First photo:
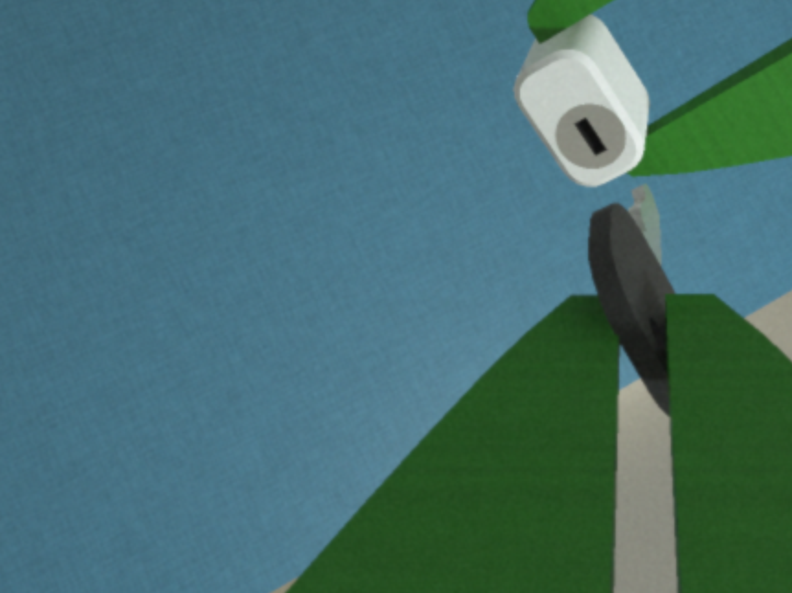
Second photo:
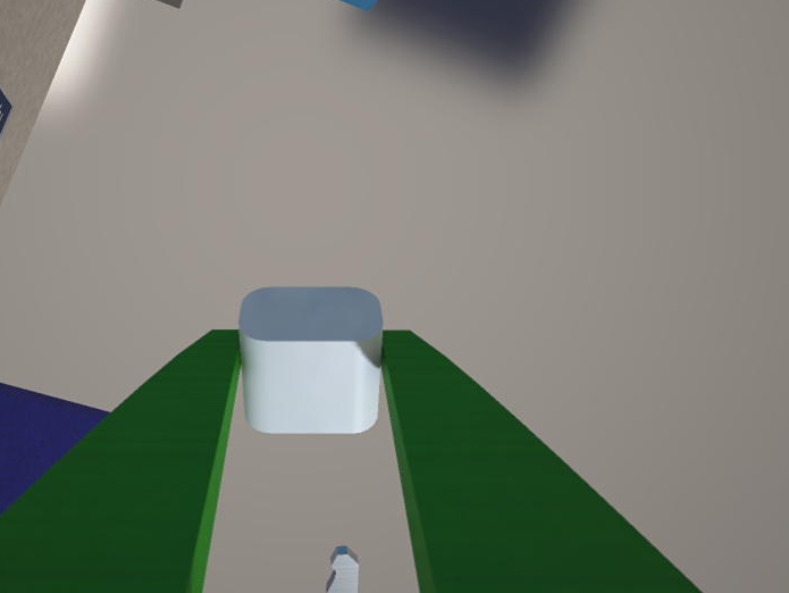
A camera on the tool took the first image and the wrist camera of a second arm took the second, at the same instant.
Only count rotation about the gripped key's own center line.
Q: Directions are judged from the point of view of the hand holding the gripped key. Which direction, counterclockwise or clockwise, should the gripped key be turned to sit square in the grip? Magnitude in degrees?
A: 26 deg clockwise
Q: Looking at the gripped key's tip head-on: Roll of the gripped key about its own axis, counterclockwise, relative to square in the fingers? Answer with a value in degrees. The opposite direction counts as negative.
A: -26
